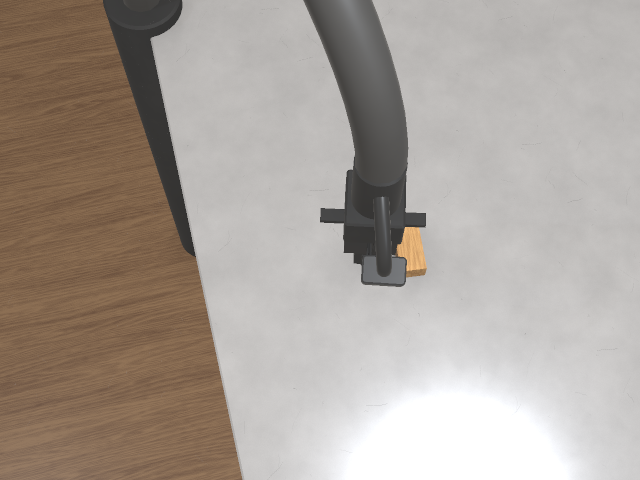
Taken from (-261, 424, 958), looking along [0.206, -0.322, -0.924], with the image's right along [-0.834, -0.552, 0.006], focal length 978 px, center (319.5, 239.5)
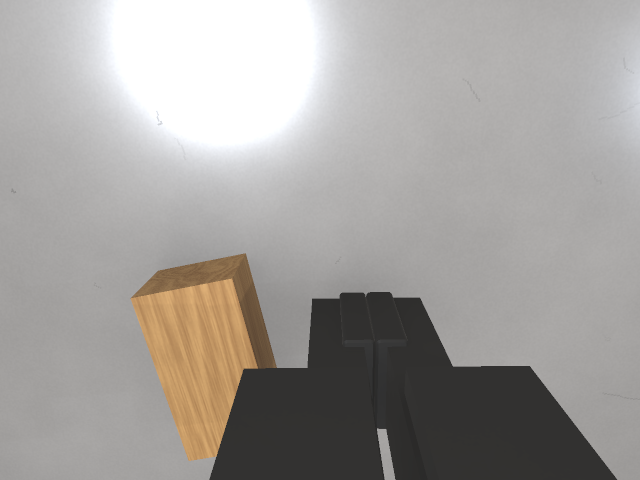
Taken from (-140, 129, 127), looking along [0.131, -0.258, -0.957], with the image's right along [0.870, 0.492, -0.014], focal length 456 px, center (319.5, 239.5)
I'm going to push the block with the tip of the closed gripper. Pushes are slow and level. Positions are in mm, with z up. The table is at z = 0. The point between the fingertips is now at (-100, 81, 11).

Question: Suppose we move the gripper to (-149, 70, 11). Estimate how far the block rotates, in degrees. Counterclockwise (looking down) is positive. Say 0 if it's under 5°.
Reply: 47

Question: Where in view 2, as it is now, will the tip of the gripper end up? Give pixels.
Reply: (191, 282)

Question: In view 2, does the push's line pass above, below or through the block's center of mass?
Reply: Above it
